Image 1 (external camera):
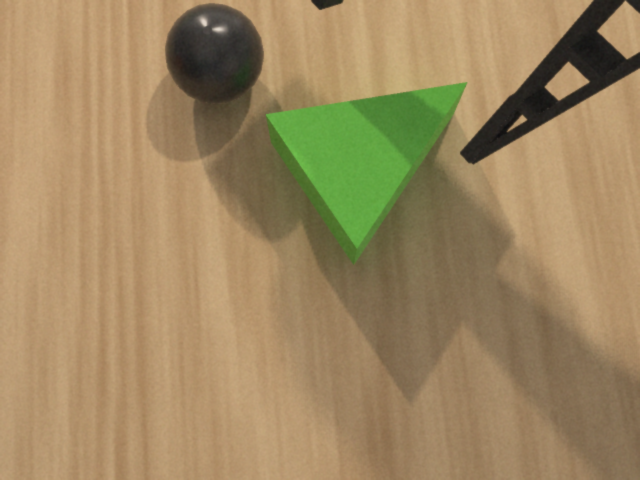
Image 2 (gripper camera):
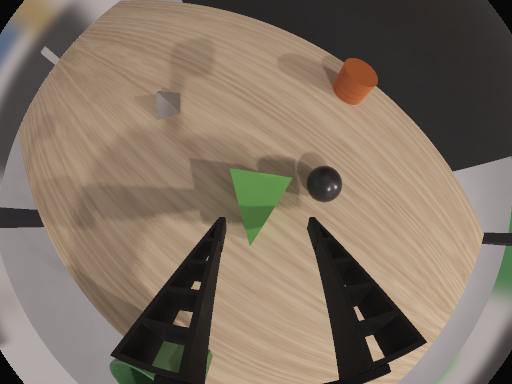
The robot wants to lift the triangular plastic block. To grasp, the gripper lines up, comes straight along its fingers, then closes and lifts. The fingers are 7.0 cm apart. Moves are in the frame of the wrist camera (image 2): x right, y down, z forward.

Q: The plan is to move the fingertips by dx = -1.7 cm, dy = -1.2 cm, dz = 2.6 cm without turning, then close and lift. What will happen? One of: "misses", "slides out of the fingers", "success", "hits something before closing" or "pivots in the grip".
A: success
